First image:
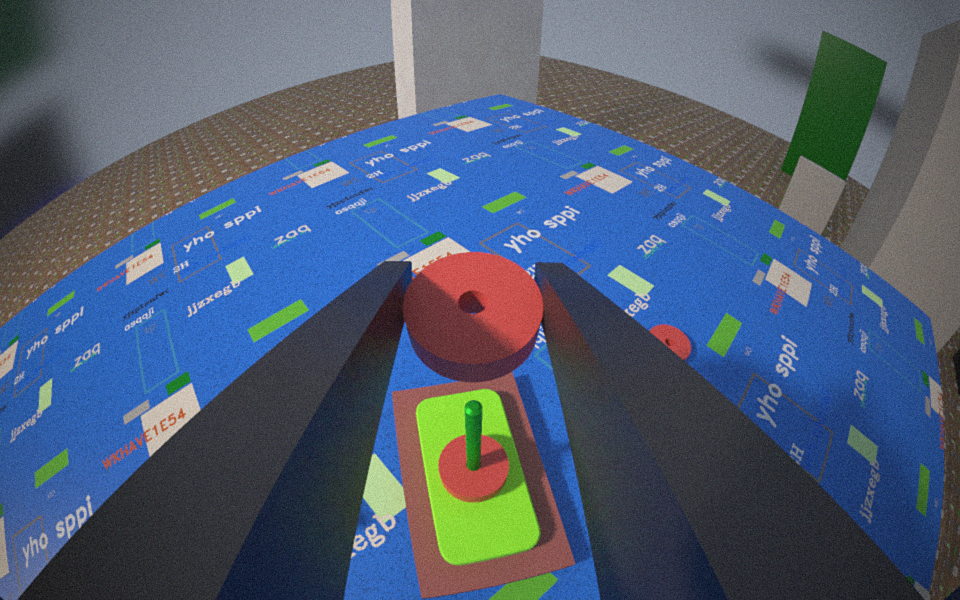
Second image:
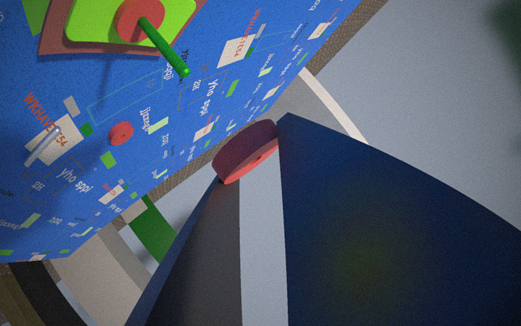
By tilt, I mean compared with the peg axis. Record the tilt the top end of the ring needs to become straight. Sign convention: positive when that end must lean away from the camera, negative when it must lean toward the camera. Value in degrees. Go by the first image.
8°

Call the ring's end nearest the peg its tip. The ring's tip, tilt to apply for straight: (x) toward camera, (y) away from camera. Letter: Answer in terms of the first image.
x

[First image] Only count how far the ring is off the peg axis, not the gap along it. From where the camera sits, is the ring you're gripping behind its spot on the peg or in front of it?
In front

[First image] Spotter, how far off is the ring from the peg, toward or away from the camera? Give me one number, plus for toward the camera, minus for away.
+2.7 mm

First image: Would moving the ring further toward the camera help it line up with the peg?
No
